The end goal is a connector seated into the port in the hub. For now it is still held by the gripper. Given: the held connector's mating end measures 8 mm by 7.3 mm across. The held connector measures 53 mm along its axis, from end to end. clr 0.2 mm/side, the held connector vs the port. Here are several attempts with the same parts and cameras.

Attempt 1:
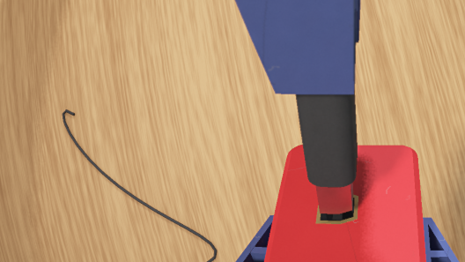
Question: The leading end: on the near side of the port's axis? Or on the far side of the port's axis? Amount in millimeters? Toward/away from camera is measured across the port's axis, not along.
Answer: 0.0 mm

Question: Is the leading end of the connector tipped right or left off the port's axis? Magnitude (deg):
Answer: 0°

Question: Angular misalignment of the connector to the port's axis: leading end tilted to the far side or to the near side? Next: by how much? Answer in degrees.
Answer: 0°

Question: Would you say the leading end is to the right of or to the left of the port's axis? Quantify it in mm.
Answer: 0.0 mm

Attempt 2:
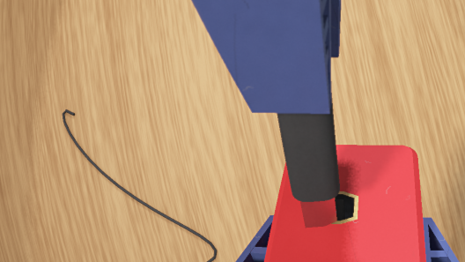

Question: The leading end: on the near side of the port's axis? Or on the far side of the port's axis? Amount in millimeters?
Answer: Near side, 1.5 mm

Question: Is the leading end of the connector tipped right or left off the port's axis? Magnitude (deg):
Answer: 0°

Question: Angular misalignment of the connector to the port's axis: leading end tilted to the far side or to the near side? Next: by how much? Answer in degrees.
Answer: 0°

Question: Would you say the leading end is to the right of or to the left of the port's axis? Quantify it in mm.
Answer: Left, 4.2 mm

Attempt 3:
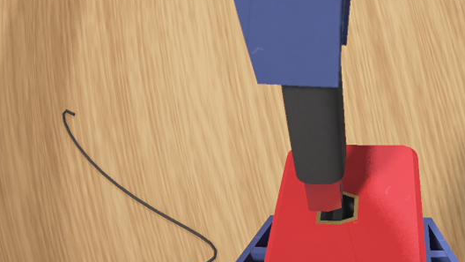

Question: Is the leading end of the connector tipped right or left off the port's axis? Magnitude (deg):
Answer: 0°

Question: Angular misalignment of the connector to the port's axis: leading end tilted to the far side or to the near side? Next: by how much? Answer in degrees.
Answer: 0°

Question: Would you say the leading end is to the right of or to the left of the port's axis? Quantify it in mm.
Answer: Left, 2.3 mm
